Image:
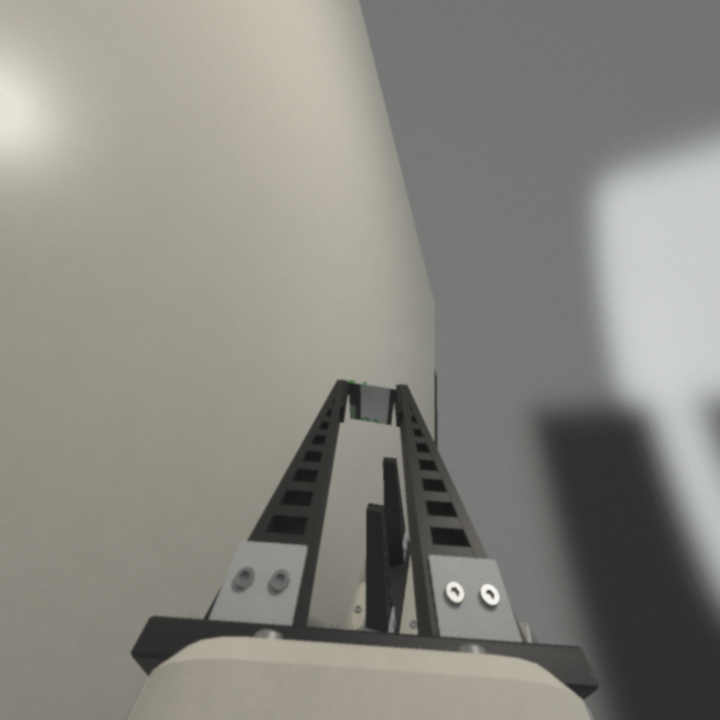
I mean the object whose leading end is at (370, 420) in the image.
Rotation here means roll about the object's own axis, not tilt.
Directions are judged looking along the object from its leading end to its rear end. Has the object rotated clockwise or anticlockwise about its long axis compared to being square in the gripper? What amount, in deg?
anticlockwise, 8 degrees
